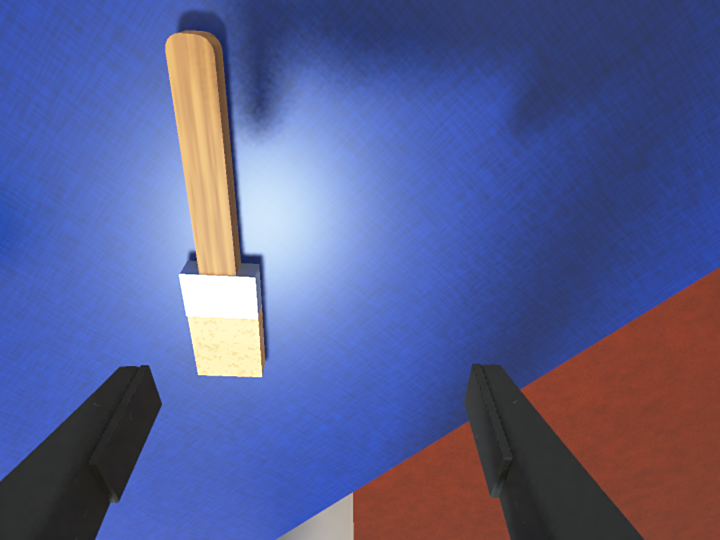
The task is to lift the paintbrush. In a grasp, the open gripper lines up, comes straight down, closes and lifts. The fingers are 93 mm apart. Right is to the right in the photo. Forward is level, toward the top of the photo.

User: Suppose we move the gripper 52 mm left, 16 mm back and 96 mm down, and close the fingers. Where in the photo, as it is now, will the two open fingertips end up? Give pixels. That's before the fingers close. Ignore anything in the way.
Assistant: (129, 260) and (316, 260)

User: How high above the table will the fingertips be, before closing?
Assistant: 6 mm

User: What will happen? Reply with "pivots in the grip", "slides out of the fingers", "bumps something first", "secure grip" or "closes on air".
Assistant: secure grip

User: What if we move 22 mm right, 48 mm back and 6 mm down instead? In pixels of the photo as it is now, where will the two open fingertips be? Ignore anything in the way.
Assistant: (254, 462) and (504, 460)

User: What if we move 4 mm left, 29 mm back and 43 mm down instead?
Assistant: (202, 354) and (425, 353)

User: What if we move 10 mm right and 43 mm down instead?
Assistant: (225, 297) and (468, 297)

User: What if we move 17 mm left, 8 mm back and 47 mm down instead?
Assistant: (162, 308) and (395, 308)

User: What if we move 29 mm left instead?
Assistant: (57, 386) and (371, 384)

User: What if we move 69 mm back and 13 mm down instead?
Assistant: (211, 476) and (437, 474)

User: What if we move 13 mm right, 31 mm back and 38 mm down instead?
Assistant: (242, 365) and (468, 364)

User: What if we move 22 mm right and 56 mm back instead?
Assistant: (255, 490) and (505, 486)
